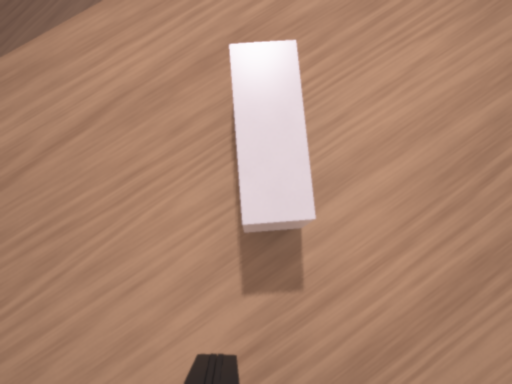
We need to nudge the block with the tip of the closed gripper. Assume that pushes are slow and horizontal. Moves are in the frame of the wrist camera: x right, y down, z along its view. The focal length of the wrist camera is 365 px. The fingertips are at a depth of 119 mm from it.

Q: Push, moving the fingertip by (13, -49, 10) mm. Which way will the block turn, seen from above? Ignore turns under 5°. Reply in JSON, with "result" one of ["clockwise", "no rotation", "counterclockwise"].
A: {"result": "no rotation"}

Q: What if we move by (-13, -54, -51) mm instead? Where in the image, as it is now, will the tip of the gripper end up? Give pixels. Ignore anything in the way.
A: (120, 195)
